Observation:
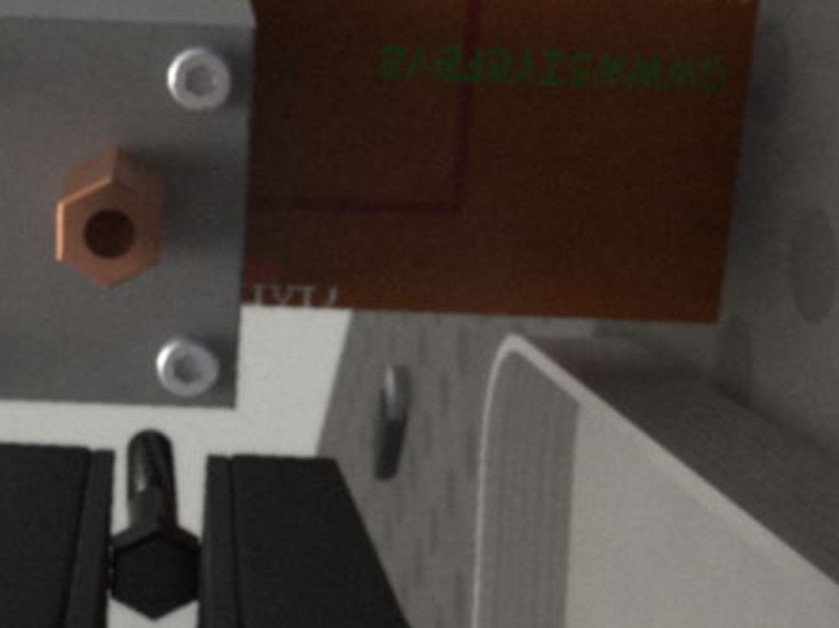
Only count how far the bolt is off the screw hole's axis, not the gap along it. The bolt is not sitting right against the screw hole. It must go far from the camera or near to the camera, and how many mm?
Near to the camera, by 9.9 mm.
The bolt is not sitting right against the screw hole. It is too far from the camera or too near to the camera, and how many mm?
Too far from the camera, by 9.9 mm.
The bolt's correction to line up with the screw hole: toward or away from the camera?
Toward
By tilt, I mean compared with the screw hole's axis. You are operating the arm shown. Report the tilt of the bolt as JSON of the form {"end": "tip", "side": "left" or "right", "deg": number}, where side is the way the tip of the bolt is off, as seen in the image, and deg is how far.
{"end": "tip", "side": "left", "deg": 3}
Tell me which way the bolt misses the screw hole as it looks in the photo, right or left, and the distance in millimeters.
Right, 6.0 millimeters
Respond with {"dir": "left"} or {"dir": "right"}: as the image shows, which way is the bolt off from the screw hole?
{"dir": "right"}
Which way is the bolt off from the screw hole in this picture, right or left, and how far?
Right, 6.0 mm
